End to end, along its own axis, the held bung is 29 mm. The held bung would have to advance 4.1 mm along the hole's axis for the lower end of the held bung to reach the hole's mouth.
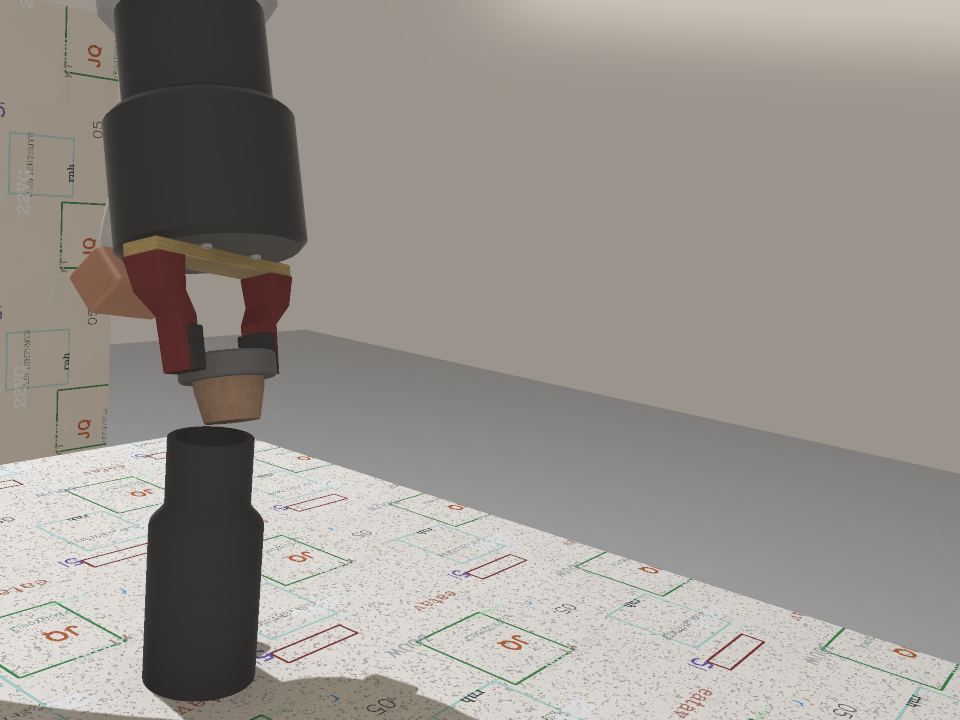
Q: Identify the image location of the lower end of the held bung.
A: (232, 421)
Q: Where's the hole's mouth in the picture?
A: (211, 436)
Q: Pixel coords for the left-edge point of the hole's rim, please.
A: (173, 435)
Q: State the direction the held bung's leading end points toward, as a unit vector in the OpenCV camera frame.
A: [0.12, 0.99, -0.10]
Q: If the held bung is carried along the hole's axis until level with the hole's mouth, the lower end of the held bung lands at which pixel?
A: (231, 430)
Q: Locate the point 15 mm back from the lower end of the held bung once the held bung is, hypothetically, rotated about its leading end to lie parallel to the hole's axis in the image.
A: (234, 387)
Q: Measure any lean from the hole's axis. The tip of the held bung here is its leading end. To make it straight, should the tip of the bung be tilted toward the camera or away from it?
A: The tip should be tilted 18° away from the camera.
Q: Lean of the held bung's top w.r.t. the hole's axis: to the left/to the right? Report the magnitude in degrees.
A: 8 degrees left
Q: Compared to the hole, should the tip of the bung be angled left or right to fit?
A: Left.
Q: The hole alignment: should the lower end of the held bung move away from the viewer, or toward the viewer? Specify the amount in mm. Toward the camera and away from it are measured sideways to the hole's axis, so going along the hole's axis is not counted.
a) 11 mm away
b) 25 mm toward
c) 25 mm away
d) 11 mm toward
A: d
